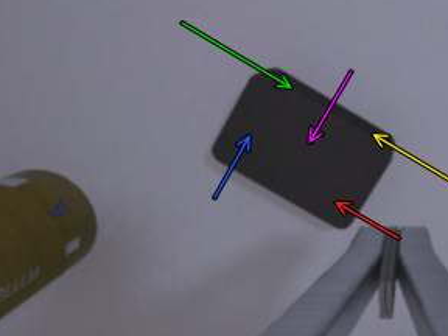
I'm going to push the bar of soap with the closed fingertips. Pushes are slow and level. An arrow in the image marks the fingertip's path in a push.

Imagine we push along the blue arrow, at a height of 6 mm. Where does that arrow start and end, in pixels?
From [214, 197] to [248, 136]

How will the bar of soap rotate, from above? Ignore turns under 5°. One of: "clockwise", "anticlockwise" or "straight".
clockwise
